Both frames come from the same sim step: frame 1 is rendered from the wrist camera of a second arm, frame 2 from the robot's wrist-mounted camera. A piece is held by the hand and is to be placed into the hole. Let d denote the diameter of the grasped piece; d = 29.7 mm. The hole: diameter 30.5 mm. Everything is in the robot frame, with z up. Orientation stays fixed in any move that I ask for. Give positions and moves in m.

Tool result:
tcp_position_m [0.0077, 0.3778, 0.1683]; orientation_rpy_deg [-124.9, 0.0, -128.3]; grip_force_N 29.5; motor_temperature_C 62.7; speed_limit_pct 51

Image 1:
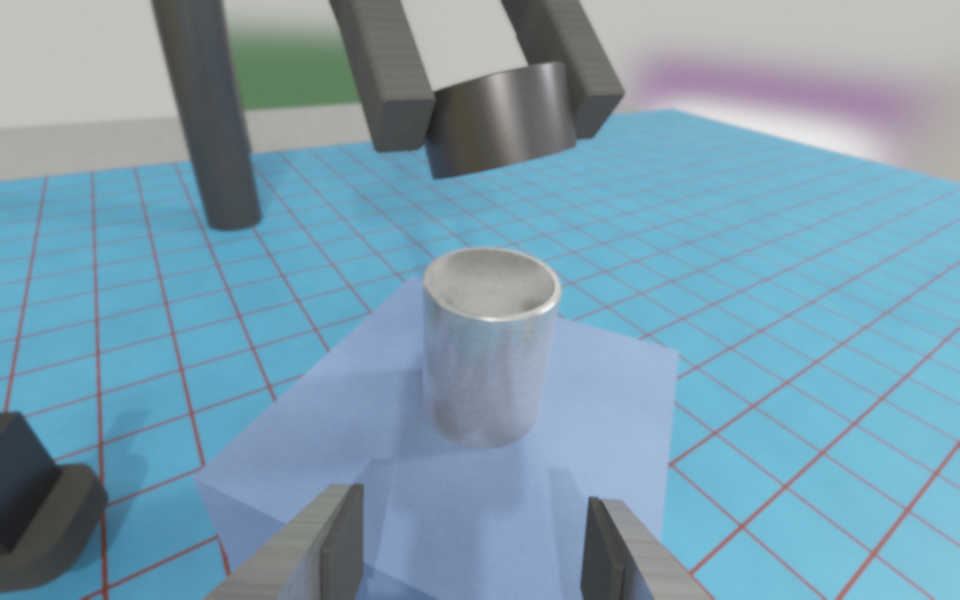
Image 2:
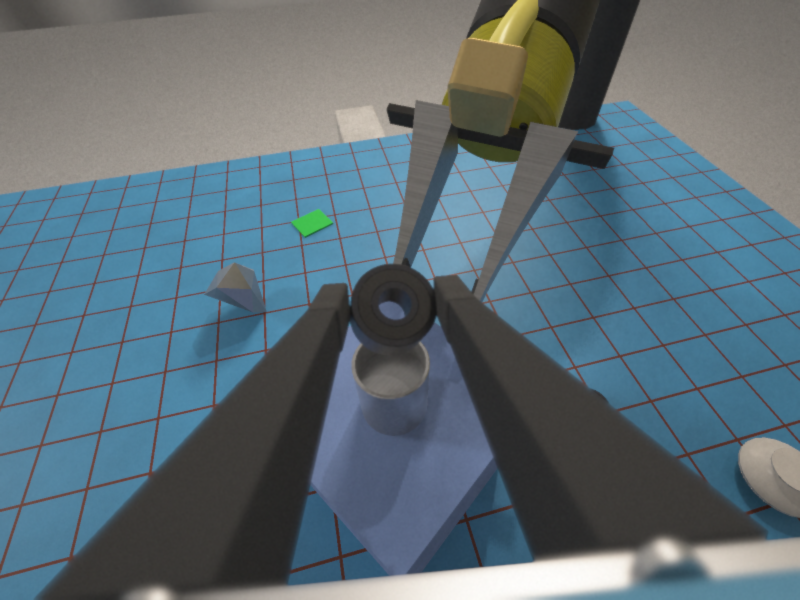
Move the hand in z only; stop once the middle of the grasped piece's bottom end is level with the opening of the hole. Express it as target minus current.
[0.0000, 0.0000, -0.0294]
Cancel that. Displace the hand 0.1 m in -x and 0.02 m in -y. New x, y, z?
[-0.0923, 0.3578, 0.1683]
